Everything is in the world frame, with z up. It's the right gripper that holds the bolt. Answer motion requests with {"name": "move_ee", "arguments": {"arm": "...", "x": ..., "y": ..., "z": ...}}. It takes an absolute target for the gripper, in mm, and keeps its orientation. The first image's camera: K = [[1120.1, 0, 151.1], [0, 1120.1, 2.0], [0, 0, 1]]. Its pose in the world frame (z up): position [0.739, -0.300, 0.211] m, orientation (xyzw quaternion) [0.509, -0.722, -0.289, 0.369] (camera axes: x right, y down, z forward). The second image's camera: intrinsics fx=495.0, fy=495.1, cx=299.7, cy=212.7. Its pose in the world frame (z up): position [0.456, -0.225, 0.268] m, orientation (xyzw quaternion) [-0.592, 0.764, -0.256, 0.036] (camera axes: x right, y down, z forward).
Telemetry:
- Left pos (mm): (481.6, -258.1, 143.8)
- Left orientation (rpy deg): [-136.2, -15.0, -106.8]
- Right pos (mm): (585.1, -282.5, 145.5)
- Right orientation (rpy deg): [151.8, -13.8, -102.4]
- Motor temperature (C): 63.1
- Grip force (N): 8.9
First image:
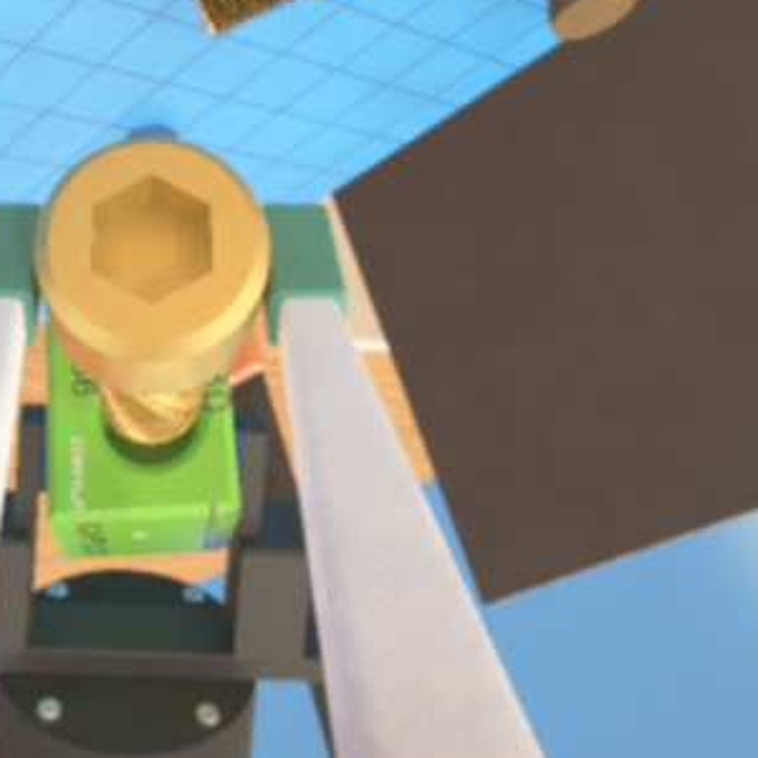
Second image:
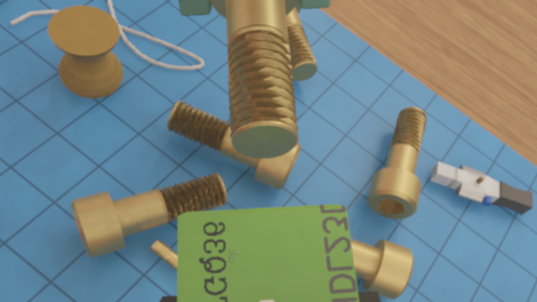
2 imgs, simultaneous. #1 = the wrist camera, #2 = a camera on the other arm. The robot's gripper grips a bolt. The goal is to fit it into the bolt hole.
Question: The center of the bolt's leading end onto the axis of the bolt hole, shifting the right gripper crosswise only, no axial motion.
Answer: {"name": "move_ee", "arguments": {"arm": "right", "x": 585.1, "y": -283.1, "z": 142.8}}

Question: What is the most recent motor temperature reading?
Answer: 63.1 C
